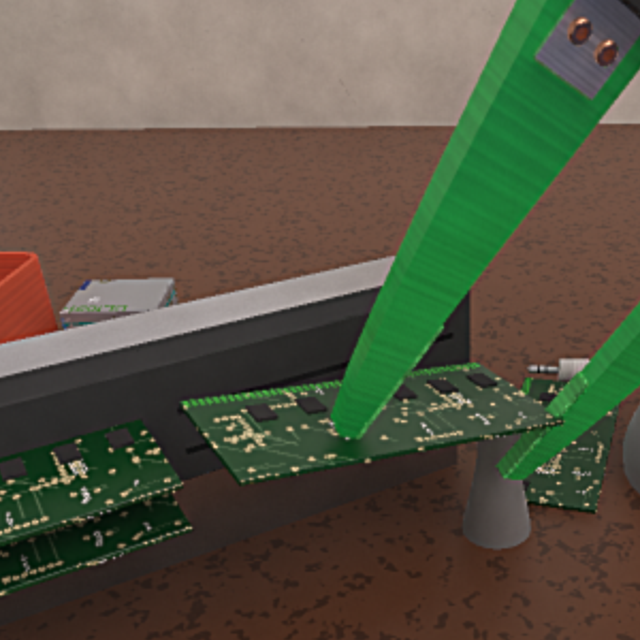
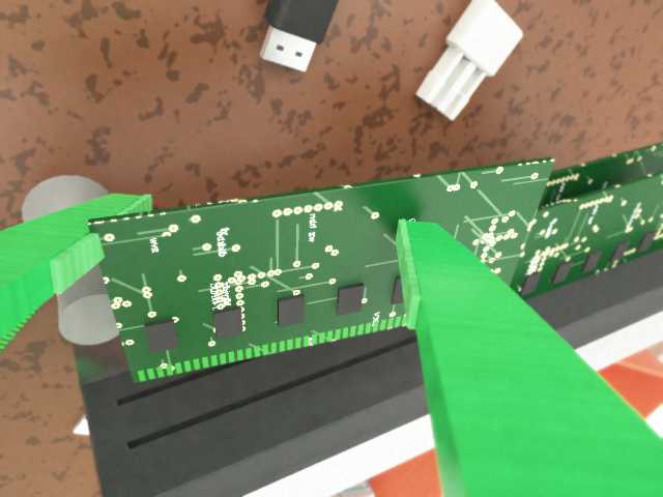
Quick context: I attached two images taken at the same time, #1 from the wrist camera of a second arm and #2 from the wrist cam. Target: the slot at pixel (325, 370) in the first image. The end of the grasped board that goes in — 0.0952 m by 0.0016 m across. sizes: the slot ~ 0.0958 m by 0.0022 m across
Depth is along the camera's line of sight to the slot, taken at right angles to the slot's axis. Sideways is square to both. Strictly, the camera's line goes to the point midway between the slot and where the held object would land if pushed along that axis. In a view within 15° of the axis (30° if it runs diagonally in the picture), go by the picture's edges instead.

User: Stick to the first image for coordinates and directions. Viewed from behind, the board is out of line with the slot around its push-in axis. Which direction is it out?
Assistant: Clockwise
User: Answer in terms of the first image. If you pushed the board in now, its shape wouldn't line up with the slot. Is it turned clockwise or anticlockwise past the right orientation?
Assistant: It's turned clockwise past it.
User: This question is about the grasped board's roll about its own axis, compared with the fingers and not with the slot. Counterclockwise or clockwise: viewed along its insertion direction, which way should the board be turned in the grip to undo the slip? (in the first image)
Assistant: It should be turned clockwise in the grip.
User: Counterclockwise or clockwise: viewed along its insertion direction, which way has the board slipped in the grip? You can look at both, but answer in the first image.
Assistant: It has slipped counterclockwise in the grip.
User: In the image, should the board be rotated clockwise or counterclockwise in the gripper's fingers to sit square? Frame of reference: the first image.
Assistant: clockwise
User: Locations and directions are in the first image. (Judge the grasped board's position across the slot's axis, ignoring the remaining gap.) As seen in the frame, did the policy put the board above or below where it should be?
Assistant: Above
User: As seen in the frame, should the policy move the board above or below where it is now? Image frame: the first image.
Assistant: Below
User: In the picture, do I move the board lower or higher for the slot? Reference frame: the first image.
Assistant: Move it lower in the picture.
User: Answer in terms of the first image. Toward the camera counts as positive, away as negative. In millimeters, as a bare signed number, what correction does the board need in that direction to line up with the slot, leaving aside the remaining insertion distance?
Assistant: -9
